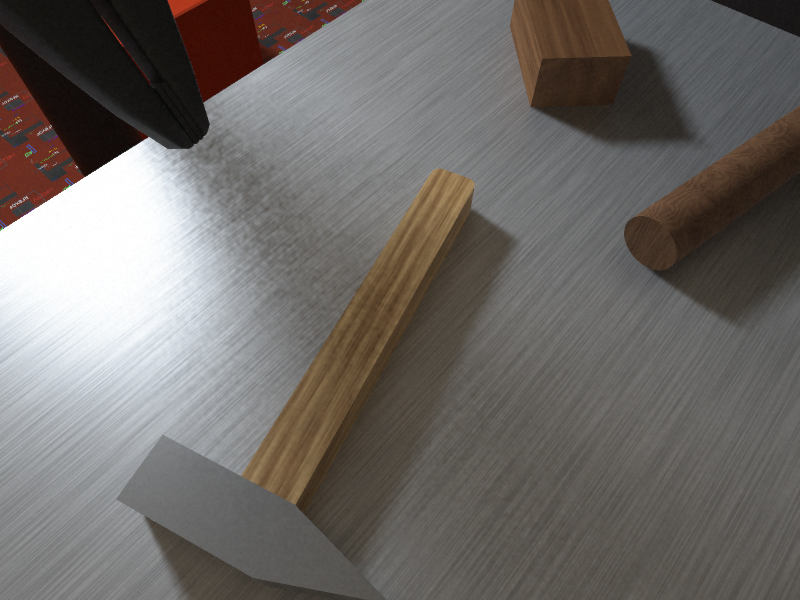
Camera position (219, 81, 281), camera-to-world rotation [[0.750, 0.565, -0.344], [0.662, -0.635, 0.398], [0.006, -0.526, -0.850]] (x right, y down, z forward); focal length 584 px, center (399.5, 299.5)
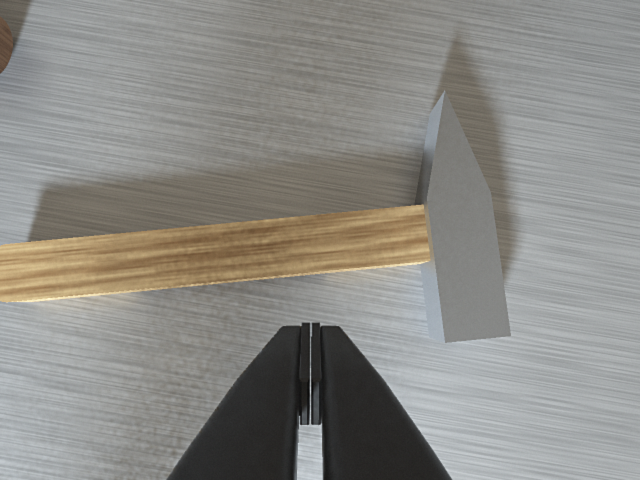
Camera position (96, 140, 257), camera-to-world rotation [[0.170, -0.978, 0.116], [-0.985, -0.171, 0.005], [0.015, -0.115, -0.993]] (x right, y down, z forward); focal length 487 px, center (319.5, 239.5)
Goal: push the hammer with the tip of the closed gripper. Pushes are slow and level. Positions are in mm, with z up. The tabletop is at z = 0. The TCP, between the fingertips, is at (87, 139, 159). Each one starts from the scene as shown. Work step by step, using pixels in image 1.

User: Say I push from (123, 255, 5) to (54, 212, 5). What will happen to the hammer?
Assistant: Center of mass: (259, 499)
Path: (471, 265) to (333, 247)
Looking along the push, its line passes 148 mm right of the center of mass.
Pushing on the right turns it counterclockwise.
Answer: It slides, and turns counterclockwise by about 30° (seen from above).

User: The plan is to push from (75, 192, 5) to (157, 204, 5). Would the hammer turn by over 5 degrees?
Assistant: Center of mass: (259, 499)
Path: (335, 288) to (463, 362)
Looking along the push, its line passes 112 mm left of the center of mass.
Pushing on the left turns it clockwise.
Answer: Yes.

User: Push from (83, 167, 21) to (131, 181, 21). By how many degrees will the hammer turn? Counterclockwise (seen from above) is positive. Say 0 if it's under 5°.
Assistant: Center of mass: (259, 499)
Path: (309, 310) to (396, 347)
Looking along the push, its line passes 91 mm left of the center of mass.
Pushing on the left turns it clockwise.
Answer: -19

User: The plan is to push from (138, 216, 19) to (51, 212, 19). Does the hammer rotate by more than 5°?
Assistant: Center of mass: (259, 499)
Path: (451, 312) to (328, 230)
Looking along the push, its line passes 129 mm right of the center of mass.
Pushing on the right turns it counterclockwise.
Answer: Yes
